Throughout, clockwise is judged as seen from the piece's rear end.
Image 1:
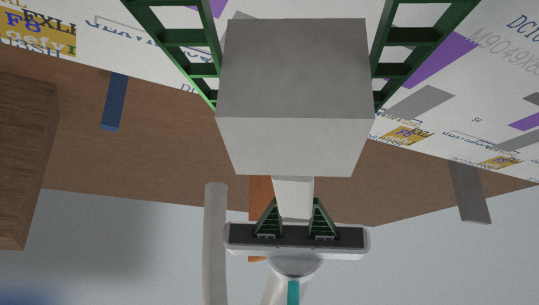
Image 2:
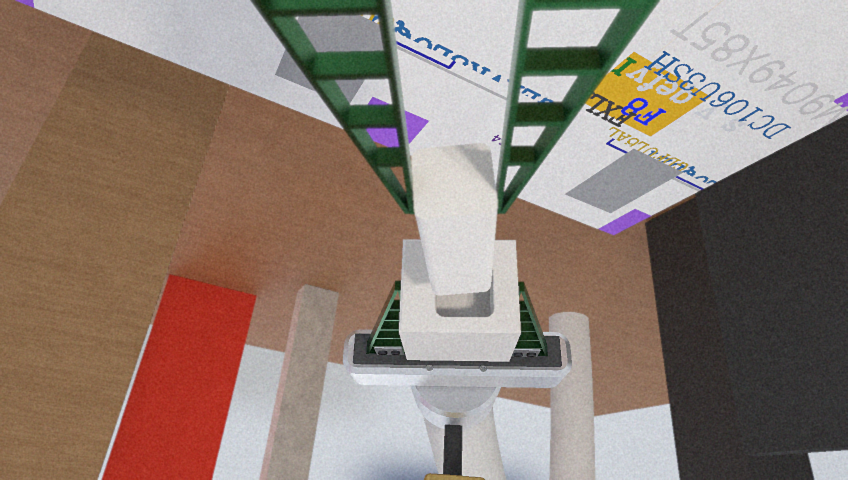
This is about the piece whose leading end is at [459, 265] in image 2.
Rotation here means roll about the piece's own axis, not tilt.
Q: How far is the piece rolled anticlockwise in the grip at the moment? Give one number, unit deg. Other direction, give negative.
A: +5

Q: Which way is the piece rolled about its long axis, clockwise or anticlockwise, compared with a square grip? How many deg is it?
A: Anticlockwise, 5 degrees
